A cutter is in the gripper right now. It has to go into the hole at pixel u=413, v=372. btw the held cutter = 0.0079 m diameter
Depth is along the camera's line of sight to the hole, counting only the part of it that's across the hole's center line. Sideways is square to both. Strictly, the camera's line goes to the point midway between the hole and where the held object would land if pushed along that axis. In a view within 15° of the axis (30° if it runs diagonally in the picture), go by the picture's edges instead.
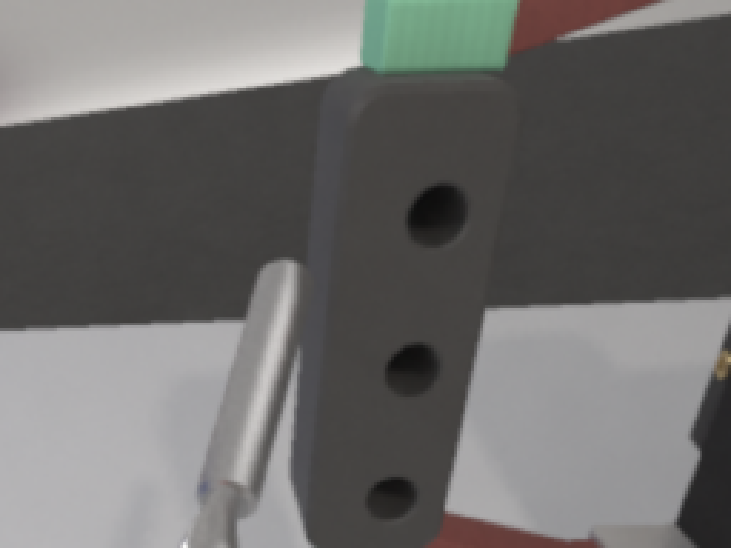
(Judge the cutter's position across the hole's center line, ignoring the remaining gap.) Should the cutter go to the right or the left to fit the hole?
It should go to the right.

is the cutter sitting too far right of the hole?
no

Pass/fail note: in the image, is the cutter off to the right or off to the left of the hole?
Off to the left

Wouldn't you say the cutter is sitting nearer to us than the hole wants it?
Yes

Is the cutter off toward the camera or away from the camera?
toward the camera

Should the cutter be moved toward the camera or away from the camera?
away from the camera

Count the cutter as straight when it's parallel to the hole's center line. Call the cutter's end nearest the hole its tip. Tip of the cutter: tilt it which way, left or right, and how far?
26° to the left

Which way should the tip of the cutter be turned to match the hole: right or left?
Left

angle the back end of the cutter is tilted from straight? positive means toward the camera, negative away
-14°

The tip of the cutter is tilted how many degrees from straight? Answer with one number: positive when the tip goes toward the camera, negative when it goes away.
+14°

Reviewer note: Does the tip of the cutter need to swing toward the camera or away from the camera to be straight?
The tip needs to swing 14° away from the camera.
